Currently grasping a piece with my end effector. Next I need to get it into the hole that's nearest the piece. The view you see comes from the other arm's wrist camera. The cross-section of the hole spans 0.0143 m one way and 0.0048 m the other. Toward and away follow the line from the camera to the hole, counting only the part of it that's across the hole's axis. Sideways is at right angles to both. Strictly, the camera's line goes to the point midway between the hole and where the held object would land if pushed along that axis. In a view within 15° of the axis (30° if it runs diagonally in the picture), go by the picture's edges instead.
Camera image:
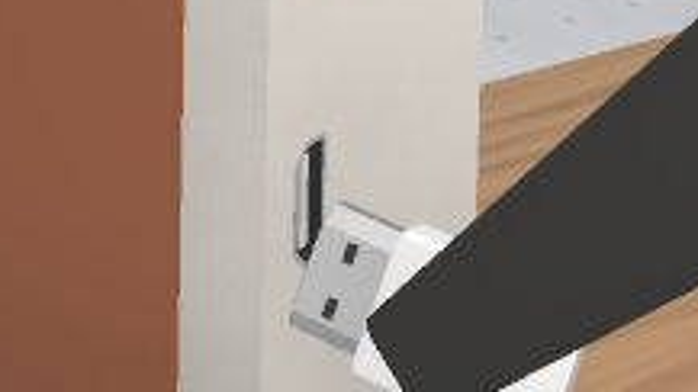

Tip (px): [313, 262]
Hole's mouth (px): [309, 203]
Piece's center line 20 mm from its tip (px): [474, 337]
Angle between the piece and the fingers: 58°
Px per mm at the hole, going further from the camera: 4.6
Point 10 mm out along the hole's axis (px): [379, 225]
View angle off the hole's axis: 57°
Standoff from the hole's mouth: 6.7 mm
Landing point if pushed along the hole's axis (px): [265, 247]
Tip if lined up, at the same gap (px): [355, 217]
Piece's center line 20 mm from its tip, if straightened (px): [464, 312]
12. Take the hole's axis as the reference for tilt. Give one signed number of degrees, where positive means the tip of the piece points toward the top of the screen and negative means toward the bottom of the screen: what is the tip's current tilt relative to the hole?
6
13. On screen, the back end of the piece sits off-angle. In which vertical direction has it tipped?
Down
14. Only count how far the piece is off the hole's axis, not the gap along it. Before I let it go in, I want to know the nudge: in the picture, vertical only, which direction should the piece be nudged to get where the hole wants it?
Up
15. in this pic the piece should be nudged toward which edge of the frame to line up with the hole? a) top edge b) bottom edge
a
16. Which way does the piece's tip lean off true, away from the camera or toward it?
Toward
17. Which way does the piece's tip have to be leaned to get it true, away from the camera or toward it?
Away
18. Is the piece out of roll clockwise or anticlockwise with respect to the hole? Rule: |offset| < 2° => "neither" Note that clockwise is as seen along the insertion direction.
Clockwise
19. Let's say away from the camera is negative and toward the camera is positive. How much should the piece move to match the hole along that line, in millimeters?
-5.9 mm
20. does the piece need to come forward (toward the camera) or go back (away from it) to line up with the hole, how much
back, 5.9 mm
